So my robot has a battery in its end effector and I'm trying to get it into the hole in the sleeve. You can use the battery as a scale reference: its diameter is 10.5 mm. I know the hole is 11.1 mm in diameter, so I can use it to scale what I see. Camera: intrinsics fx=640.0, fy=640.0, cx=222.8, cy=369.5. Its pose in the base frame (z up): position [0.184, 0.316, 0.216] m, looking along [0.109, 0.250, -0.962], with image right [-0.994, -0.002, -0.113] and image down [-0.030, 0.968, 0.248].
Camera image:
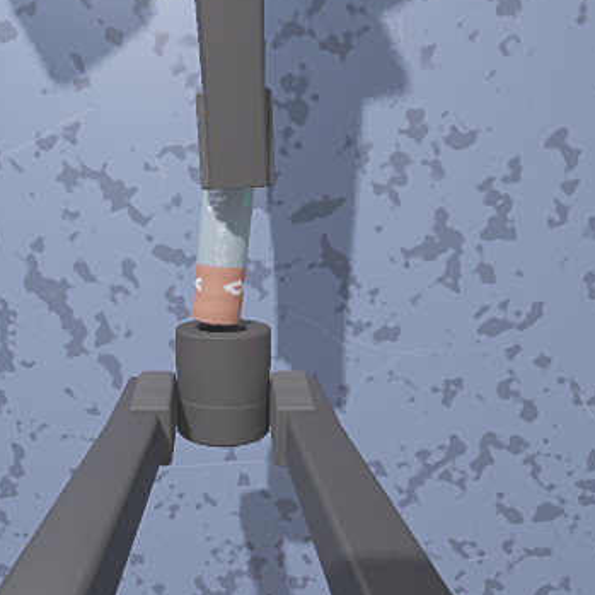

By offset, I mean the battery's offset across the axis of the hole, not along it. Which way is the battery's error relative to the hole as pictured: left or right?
Left

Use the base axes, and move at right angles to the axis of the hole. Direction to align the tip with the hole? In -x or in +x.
-x

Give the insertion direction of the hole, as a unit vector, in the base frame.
[0.00, 1.00, -0.01]

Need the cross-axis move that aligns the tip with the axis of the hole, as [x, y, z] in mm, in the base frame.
[-1.5, 0.0, -0.3]

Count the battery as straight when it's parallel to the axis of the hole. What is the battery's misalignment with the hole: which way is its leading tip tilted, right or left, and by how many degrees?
Left, 6 degrees

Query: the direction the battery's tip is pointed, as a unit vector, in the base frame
[0.10, 1.00, 0.00]
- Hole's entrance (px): (223, 326)
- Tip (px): (216, 320)
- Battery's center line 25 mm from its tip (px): (227, 201)
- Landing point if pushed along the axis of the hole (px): (216, 326)
